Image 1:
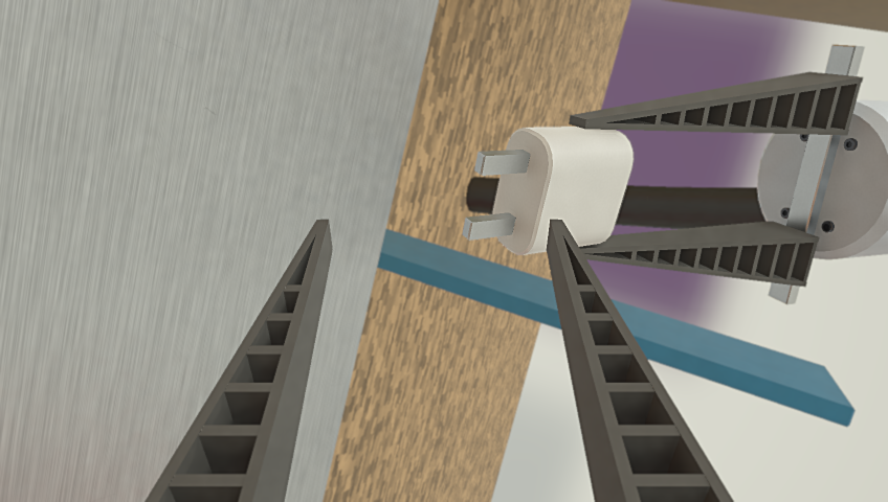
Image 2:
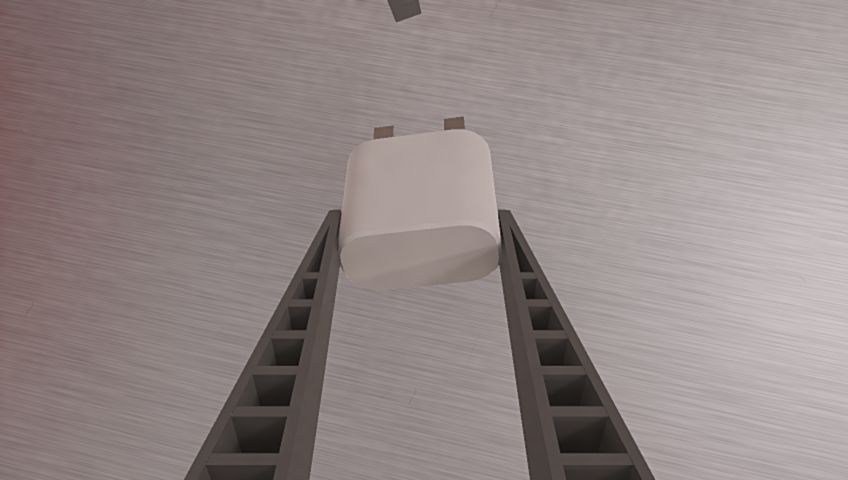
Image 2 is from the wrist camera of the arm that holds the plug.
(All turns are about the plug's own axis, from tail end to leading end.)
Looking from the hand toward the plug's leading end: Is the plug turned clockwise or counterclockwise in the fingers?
counterclockwise
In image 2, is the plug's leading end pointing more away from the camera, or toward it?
away
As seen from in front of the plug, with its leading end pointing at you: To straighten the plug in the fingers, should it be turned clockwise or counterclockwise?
counterclockwise
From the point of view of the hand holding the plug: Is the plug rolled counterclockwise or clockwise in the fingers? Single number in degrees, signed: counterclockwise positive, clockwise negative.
+9.0
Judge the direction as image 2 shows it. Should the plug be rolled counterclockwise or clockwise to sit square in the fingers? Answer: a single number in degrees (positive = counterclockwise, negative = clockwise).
-9.0
